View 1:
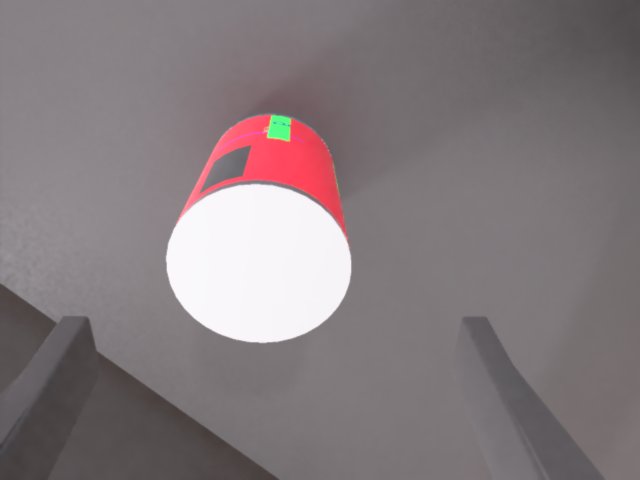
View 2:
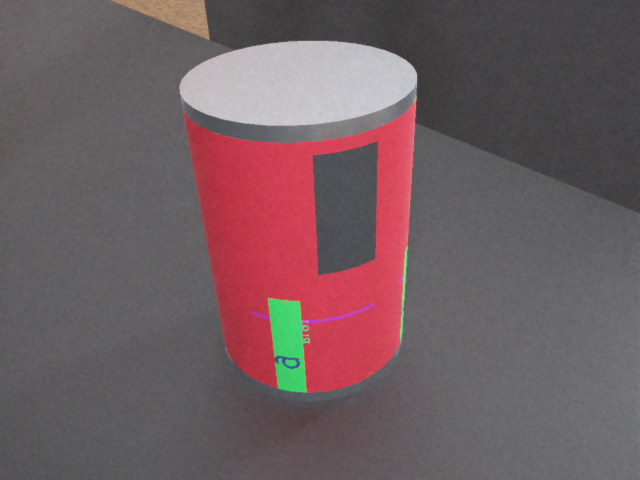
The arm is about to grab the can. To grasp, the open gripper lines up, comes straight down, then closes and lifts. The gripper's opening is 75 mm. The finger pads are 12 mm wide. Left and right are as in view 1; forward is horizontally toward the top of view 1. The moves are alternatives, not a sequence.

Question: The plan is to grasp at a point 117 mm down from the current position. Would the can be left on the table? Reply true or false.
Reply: true

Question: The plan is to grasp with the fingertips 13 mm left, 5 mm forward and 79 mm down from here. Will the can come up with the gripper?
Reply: No.
